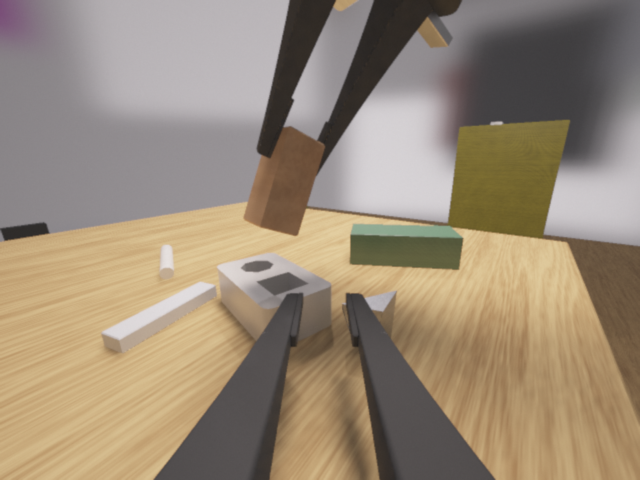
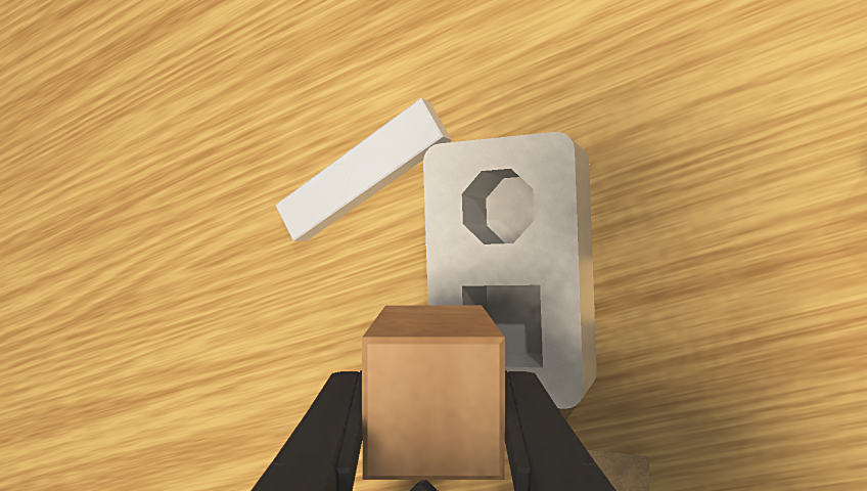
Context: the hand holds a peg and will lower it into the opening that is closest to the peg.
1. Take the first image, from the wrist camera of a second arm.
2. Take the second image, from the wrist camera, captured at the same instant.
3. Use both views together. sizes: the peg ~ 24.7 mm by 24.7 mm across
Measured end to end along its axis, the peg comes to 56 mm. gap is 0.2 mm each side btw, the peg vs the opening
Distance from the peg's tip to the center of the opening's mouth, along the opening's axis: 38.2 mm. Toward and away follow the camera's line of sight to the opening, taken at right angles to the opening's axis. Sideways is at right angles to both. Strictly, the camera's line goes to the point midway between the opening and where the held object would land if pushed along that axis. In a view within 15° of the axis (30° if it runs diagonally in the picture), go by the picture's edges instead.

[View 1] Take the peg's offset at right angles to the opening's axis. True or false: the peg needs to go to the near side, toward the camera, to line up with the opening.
False
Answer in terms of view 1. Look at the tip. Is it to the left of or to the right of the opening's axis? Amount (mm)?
5 mm left
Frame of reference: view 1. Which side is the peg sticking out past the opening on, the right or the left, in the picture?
left
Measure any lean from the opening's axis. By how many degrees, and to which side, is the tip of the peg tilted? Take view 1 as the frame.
19.9° to the left
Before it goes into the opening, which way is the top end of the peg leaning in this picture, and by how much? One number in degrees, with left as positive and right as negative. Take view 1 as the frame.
-19.9°
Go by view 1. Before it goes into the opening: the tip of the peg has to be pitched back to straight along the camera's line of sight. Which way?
Away from the lens
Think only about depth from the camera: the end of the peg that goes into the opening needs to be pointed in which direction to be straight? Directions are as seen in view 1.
Away from the camera
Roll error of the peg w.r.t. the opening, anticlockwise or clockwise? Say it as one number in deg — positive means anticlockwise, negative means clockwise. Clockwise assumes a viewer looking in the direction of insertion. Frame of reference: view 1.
-2.2
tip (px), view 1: [269, 228]
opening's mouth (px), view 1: [282, 282]
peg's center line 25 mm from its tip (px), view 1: [281, 187]
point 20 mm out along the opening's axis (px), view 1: [280, 253]
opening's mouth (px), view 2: [501, 325]
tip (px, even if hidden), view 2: [433, 352]
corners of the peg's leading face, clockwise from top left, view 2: [389, 309], [477, 309], [476, 396], [390, 396]
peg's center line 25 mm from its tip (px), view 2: [433, 372]
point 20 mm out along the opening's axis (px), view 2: [481, 334]
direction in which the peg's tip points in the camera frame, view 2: [0.00, -0.01, 1.00]
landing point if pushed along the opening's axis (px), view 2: [479, 332]
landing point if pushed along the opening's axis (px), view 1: [273, 287]
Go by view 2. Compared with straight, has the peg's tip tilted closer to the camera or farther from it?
Farther from the camera.
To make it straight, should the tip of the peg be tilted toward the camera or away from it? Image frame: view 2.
The tip should be tilted 20.2° toward the camera.
